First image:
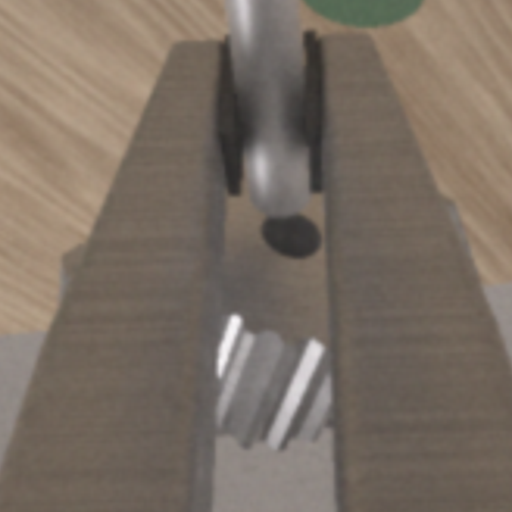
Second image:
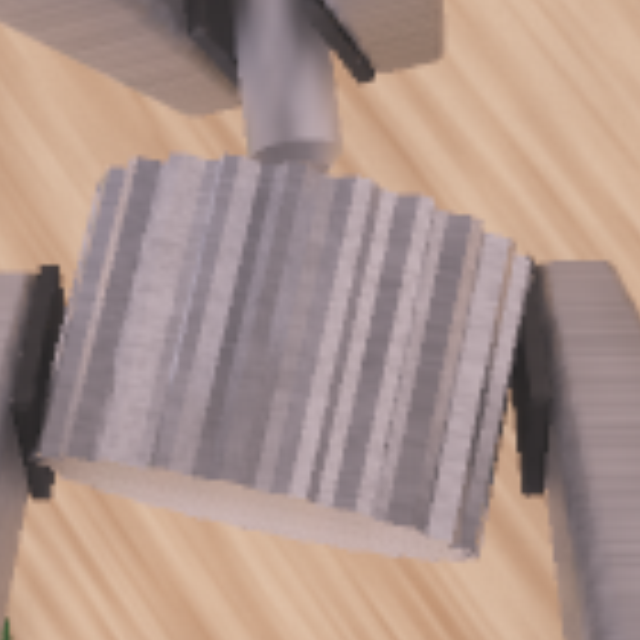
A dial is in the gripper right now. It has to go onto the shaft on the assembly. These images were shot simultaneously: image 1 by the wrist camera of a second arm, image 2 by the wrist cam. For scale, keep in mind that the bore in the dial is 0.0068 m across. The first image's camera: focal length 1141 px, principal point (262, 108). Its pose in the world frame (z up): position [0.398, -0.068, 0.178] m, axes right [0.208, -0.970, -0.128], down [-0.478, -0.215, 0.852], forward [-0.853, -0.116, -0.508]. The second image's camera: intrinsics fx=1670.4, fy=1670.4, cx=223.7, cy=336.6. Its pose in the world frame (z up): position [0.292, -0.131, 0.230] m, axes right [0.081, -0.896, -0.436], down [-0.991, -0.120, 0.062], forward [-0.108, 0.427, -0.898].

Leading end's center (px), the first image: (291, 234)
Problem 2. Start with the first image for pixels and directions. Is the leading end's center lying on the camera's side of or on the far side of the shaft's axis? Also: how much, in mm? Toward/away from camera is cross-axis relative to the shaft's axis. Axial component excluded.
1.0 mm to the camera's side
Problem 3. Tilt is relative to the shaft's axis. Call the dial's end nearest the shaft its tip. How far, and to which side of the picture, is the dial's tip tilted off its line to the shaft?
18° to the right
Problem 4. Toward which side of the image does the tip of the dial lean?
Right
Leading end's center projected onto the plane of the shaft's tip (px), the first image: (289, 206)
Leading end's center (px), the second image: (313, 233)
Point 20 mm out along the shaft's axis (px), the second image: (332, 462)
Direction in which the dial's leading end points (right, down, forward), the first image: [0.24, -0.73, -0.64]
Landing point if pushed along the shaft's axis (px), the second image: (304, 165)
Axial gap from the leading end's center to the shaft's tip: 4.8 mm
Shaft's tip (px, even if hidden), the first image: (281, 199)
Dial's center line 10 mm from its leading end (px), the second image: (281, 377)
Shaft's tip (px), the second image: (297, 171)
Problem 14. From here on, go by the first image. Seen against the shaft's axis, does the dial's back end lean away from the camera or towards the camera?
Towards
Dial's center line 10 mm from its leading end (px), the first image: (269, 292)
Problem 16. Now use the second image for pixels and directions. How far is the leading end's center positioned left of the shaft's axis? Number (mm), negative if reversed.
-0.5
